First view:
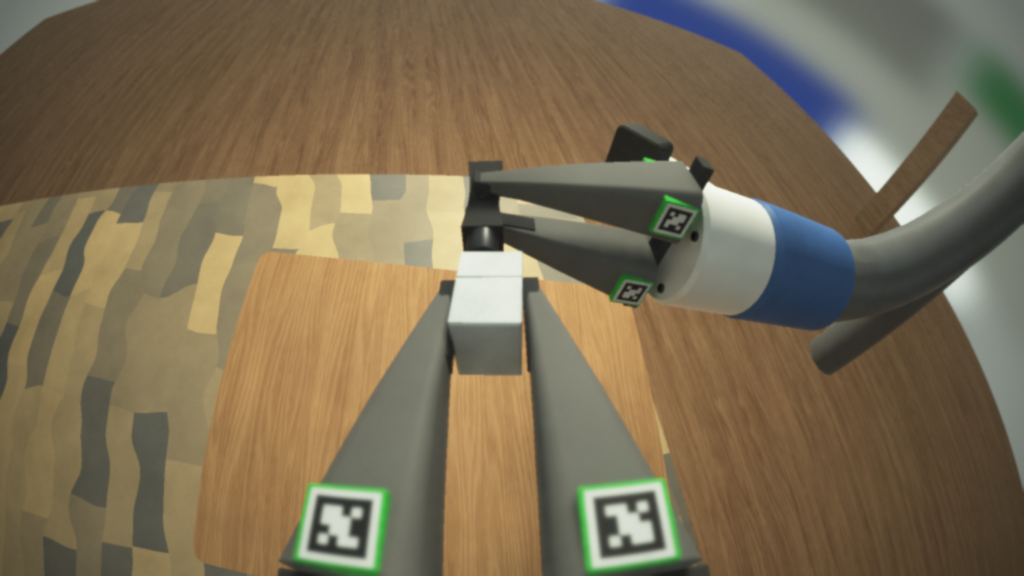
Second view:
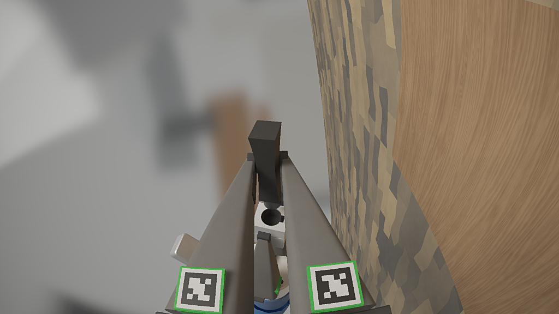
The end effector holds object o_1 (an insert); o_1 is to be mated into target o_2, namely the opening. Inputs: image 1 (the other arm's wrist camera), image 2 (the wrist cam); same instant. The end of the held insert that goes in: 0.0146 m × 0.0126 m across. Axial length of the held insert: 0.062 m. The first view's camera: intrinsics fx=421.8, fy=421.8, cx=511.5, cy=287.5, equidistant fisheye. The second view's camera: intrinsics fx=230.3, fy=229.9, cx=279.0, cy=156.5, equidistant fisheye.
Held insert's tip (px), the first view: (482, 259)
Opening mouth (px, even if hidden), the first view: (493, 279)
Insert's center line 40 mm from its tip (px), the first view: (484, 198)
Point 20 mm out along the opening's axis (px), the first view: (496, 245)
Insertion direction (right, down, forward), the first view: [-0.03, 0.67, -0.74]
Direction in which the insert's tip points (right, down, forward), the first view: [0.03, 0.72, -0.69]
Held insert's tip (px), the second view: (272, 202)
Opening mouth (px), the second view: (271, 216)
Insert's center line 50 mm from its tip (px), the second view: (267, 147)
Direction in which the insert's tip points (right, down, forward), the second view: [0.04, 0.74, 0.67]
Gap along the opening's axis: 11.5 mm
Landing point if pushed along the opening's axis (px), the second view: (272, 211)
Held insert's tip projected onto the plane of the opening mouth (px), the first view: (479, 279)
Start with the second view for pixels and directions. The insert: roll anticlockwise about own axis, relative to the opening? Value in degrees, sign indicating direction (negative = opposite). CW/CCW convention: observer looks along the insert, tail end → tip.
+1
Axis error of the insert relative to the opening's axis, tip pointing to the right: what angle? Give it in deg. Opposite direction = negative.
+3
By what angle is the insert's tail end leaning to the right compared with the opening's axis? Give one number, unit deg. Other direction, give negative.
-3
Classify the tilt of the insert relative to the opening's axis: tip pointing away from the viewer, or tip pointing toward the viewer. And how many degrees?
Toward, 4 degrees
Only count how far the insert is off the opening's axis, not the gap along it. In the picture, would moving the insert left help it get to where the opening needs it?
Yes
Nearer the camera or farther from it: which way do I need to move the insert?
Nearer the camera.
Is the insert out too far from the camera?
Yes
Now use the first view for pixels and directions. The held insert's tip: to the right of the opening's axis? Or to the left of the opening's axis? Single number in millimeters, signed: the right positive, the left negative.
-4.9
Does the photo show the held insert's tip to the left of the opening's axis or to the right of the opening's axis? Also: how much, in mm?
Left, 4.9 mm
